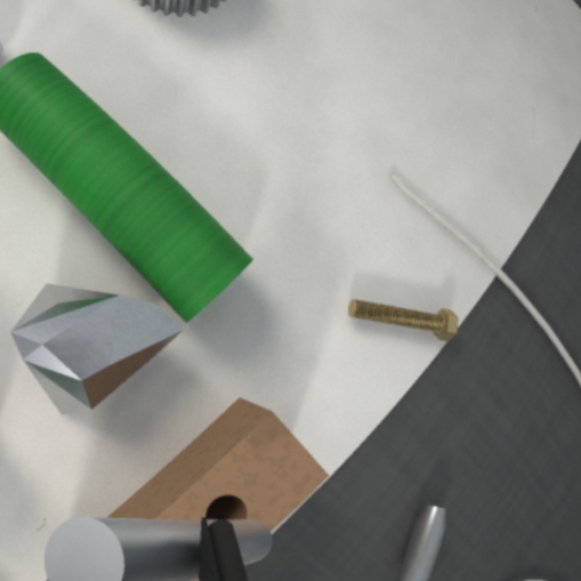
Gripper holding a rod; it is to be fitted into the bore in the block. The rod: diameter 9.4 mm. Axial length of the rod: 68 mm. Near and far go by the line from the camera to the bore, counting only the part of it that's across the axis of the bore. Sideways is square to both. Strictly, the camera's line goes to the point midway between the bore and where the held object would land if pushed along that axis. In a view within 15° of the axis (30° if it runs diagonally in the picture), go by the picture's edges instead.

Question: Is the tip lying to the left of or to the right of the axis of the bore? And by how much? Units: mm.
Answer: Right, 1.6 mm
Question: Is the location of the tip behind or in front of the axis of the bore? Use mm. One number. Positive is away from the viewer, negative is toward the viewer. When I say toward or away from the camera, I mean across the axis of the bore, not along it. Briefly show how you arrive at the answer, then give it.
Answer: Tip at (251,540), bore at (226,514)
Gap along the axis ≈ 13.6 mm
Pushed straight in, it lands at (238,521)
Its miss has a component of 11.8 px away from the viewer
Scale that way ≈ 3.79 px/mm
Offset = 11.8 / 3.79 = 3.1 mm
So: 3.1
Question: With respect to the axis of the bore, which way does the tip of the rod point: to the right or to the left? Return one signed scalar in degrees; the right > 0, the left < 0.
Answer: 14
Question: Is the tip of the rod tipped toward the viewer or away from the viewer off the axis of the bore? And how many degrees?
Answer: Away, 30 degrees
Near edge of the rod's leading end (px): (242,521)
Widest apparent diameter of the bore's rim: 43 px
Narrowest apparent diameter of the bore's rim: 39 px
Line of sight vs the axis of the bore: 21 degrees
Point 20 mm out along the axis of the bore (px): (243,544)
